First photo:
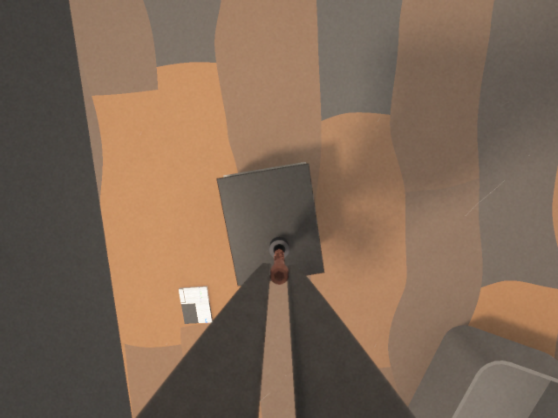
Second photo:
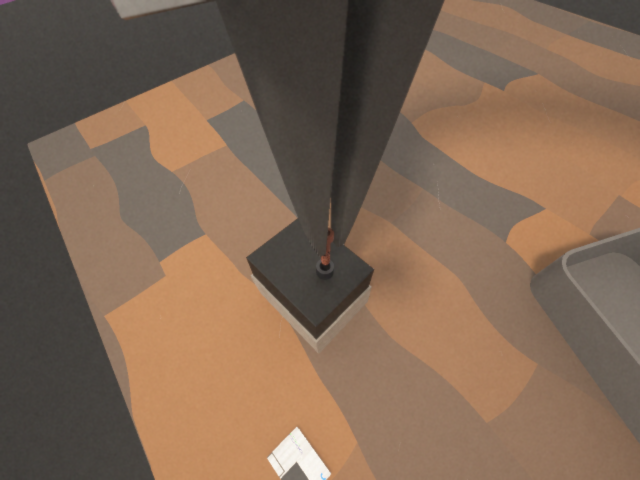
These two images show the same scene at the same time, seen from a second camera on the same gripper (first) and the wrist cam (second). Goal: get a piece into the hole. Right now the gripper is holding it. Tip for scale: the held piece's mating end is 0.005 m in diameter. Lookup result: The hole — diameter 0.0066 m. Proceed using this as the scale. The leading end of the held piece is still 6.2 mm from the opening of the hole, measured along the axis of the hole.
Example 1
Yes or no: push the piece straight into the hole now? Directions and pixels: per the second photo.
Yes. It's lined up and straight, so slide it straight in.
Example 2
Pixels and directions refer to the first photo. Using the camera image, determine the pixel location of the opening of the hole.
(279, 249)
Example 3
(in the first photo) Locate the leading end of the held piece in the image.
(279, 253)
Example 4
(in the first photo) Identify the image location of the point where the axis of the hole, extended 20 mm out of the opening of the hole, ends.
(279, 262)
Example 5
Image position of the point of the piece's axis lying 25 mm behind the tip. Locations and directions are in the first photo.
(279, 272)
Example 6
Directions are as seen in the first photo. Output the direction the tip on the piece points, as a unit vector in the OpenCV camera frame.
[0.00, -0.14, 0.99]
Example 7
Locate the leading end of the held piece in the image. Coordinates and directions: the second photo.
(325, 261)
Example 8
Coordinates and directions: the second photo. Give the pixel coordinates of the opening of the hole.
(325, 266)
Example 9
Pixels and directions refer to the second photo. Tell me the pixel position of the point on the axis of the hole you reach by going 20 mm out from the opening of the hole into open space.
(325, 247)
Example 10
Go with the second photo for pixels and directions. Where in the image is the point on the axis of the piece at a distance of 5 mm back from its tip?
(325, 256)
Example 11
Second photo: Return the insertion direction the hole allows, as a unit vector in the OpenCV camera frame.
[0.00, 0.56, 0.83]
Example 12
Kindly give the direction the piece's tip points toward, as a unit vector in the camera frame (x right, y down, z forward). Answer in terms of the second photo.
[0.00, 0.56, 0.83]
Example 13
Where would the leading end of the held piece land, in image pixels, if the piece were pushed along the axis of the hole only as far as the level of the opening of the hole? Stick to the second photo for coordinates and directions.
(325, 266)
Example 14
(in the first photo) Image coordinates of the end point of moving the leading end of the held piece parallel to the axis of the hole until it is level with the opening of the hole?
(279, 250)
